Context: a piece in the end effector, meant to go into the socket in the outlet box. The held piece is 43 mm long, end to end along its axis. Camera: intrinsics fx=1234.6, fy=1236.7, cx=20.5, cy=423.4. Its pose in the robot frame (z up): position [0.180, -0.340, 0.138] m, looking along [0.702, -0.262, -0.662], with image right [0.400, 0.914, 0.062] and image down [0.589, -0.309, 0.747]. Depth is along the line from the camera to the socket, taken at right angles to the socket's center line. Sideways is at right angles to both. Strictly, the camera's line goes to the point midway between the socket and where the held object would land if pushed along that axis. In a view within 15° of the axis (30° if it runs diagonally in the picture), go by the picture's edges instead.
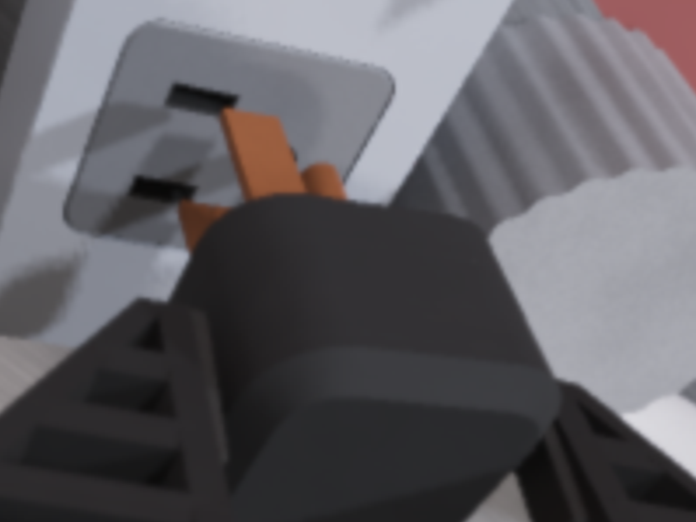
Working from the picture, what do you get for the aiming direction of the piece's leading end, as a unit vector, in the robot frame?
[-0.06, -0.01, -1.00]
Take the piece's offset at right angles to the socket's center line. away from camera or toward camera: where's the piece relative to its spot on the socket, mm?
toward camera, 1.4 mm
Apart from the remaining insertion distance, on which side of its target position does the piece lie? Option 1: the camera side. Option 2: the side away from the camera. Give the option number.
1
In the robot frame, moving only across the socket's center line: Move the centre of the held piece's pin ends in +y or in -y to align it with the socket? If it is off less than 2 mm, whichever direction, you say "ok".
-y
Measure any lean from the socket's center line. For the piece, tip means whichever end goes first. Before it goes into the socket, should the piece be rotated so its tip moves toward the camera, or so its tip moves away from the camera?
It should be rotated so its tip moves away from the camera.
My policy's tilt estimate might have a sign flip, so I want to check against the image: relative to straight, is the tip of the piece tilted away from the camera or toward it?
The tip is tilted toward the camera.
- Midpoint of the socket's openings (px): [222, 155]
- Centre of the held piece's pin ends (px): [267, 169]
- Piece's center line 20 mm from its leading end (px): [312, 299]
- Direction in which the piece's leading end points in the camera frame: [-0.10, -0.78, 0.62]
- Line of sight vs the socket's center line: 38 degrees
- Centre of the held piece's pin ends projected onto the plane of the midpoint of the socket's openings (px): [256, 133]
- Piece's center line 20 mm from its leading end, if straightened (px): [306, 291]
